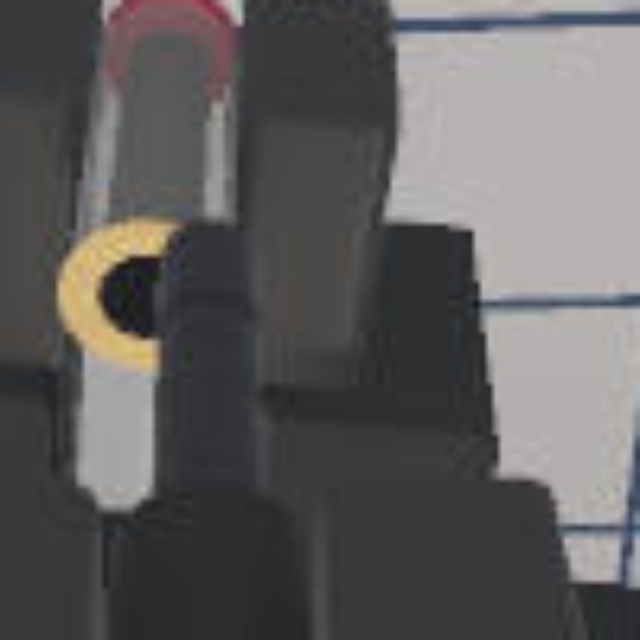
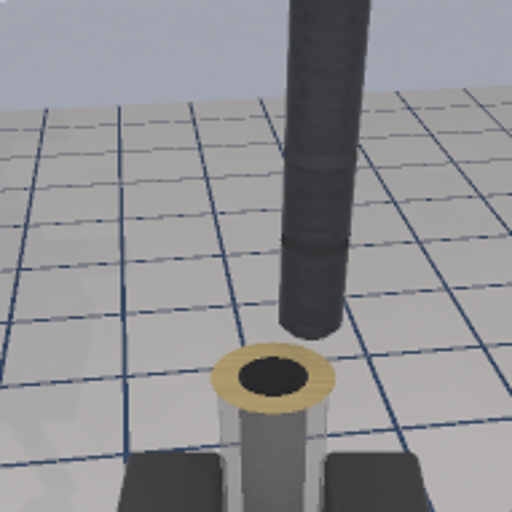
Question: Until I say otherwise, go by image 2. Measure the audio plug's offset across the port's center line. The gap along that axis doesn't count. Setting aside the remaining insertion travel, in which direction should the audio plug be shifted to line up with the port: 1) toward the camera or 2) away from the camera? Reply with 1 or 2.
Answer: 1
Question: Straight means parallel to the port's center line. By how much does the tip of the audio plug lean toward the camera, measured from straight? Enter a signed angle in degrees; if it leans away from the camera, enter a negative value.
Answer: 3°
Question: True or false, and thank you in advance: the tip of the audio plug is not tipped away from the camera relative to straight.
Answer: True
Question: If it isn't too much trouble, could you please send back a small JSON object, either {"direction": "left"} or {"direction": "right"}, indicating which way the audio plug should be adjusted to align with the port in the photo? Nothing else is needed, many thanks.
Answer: {"direction": "left"}
